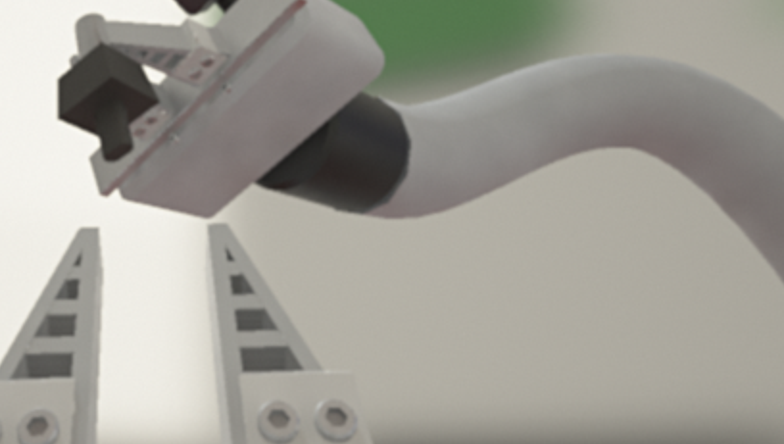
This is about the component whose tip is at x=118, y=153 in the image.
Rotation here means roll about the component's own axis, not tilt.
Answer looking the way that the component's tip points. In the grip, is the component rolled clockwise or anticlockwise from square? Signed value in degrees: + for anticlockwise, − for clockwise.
7
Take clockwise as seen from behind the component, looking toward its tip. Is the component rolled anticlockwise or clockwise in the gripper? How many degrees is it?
7° anticlockwise
